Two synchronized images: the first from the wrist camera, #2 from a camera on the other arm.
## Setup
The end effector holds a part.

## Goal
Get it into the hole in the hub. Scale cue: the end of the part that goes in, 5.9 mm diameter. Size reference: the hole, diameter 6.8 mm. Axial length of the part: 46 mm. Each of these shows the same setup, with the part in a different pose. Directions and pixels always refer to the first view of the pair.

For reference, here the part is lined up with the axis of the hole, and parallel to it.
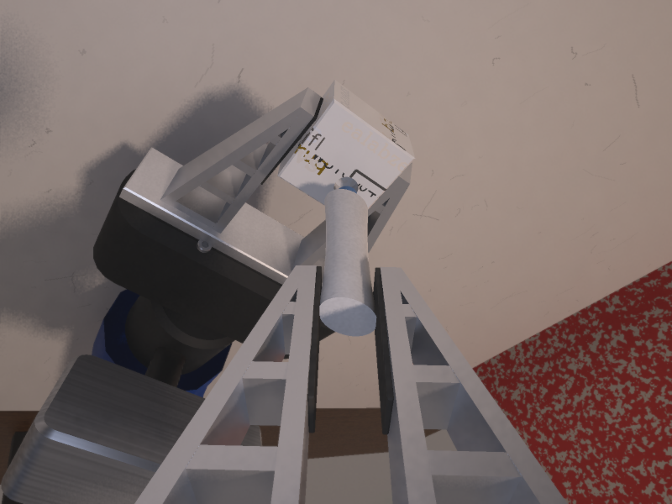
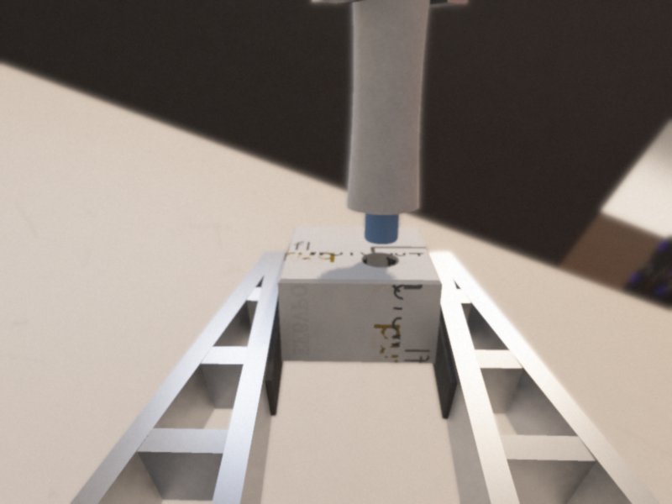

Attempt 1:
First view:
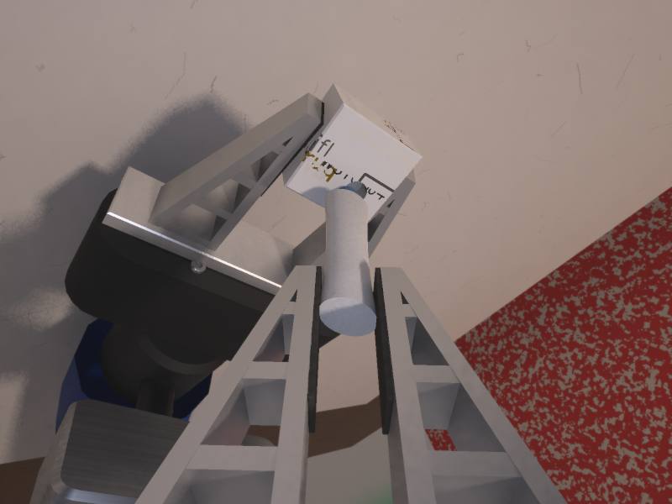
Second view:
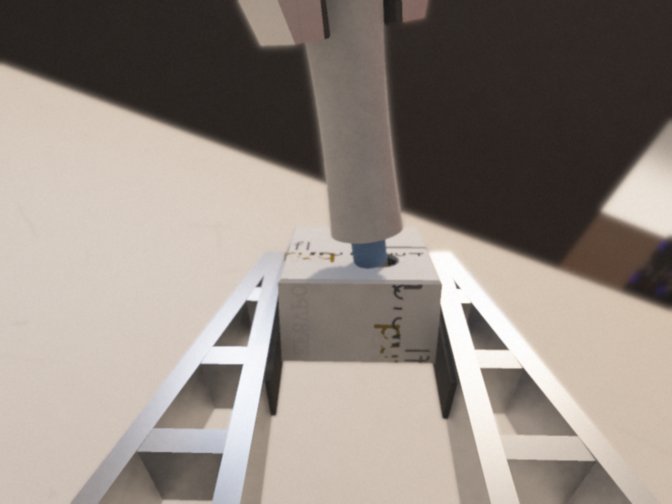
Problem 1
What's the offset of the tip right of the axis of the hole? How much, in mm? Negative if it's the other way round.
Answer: -2.4
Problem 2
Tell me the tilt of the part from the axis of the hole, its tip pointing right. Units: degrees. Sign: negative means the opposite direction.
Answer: 9.3
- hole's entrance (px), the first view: [354, 192]

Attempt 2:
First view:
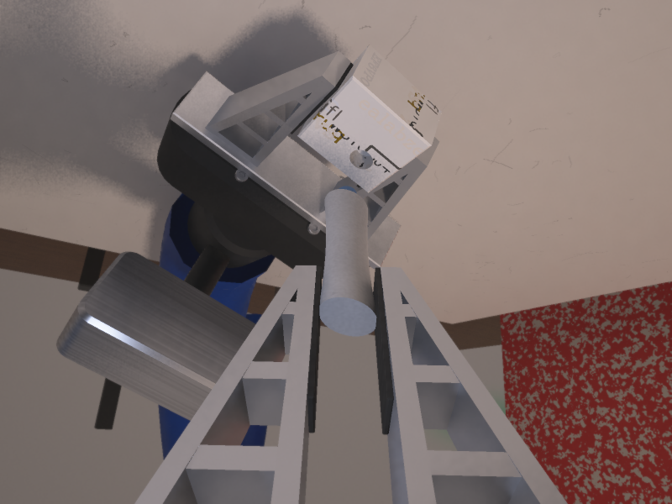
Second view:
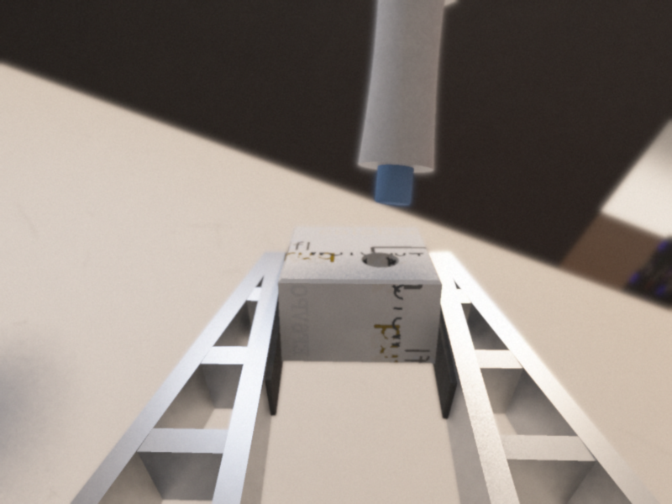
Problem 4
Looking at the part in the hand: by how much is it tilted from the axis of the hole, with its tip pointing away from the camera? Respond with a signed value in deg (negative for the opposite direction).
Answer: 18.6
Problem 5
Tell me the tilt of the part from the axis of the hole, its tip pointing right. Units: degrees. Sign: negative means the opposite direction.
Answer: -11.9
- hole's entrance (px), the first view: [361, 159]

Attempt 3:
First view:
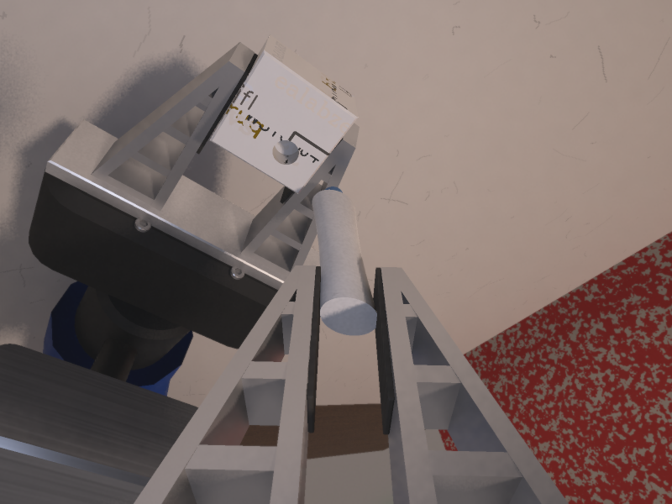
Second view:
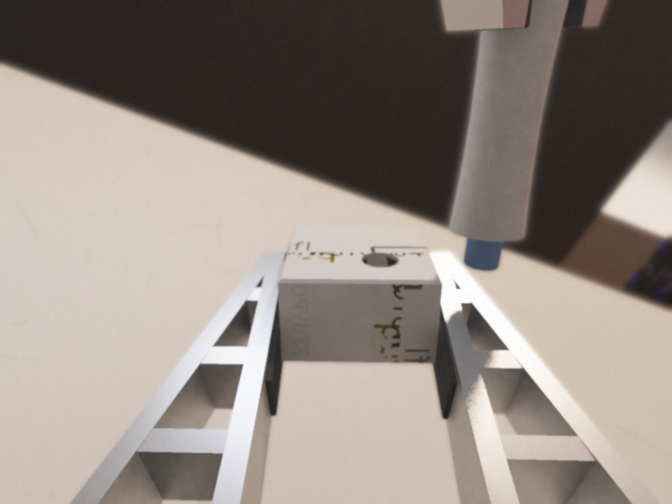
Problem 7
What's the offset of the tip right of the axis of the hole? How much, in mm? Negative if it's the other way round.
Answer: 12.7
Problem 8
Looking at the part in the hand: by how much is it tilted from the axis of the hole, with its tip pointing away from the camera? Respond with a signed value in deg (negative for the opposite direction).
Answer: 0.3
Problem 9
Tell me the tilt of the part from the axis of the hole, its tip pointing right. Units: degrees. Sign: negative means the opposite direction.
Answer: -3.1
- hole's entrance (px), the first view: [285, 152]

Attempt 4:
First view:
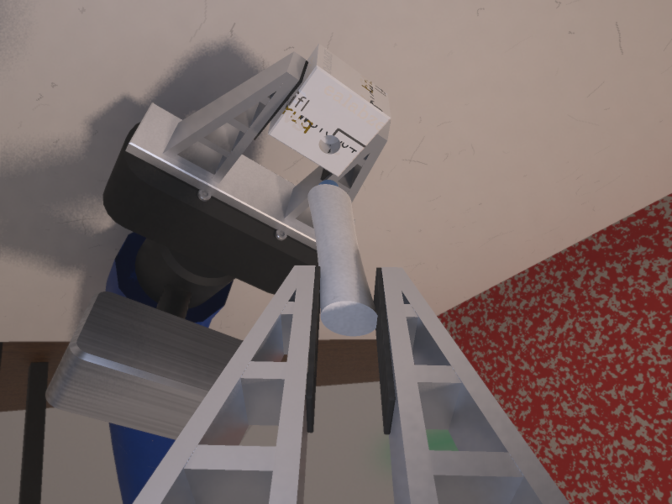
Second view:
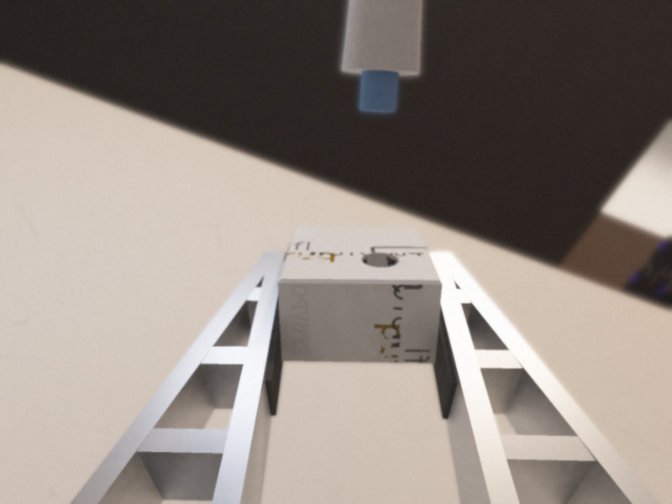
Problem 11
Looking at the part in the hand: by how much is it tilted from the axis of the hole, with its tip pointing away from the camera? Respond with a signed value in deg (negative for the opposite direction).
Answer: 4.7
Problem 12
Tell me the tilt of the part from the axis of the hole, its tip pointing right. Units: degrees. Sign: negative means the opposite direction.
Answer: -6.6
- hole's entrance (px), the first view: [329, 144]
